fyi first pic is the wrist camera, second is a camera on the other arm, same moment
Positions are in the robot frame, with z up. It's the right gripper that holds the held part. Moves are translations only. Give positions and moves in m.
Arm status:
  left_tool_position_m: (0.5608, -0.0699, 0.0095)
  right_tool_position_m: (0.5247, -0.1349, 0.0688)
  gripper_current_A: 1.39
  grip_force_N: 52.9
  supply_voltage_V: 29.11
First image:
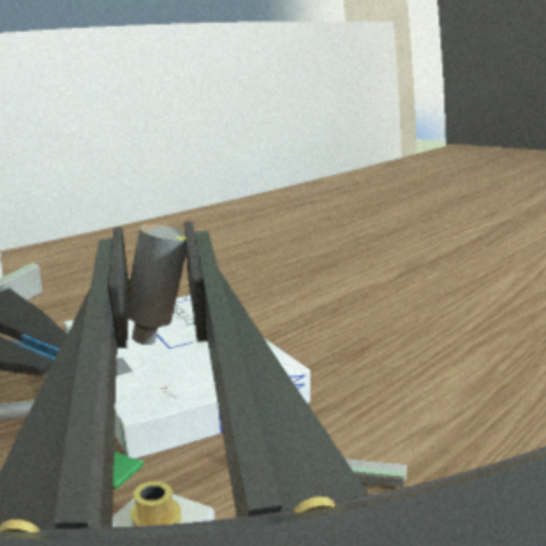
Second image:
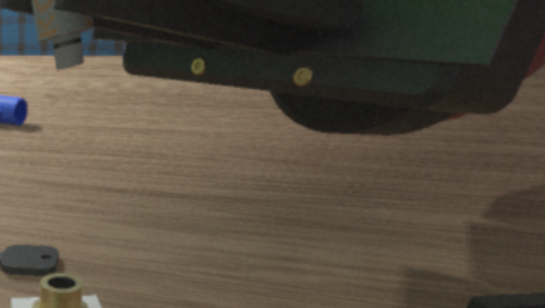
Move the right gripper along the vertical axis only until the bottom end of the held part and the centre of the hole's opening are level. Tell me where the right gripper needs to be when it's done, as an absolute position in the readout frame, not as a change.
(0.5247, -0.1349, 0.0154)

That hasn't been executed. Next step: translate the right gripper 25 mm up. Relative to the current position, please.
(0.0000, 0.0000, 0.0250)
